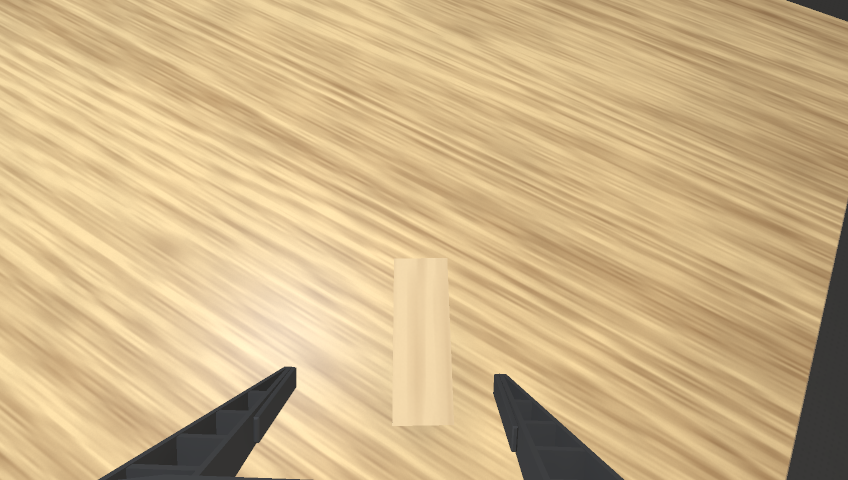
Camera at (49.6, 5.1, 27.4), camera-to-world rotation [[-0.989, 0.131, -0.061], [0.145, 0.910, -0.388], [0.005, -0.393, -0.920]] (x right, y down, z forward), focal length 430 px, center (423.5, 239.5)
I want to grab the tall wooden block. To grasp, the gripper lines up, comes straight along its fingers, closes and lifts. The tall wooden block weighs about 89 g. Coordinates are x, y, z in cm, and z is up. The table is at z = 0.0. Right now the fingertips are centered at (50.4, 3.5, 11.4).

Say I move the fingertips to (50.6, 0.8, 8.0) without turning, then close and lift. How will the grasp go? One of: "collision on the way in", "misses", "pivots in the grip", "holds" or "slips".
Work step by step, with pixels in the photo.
Open fingertips: (310, 321) and (464, 327)
Their height above the table: 8.0 cm
Way in: clear.
The fingers overlap it by 4.1 cm from their tips.
Width at the pads: 2.6 cm
Once gripped, the pads press on it head-on.
Weight: about 89 g
Center of mass: (421, 357)
The pads can hold that.
Answer: holds

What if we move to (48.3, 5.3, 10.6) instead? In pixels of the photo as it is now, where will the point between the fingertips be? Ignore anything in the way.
(457, 424)

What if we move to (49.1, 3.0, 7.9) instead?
(426, 371)

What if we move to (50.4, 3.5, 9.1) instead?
(398, 385)

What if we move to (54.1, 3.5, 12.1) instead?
(281, 395)
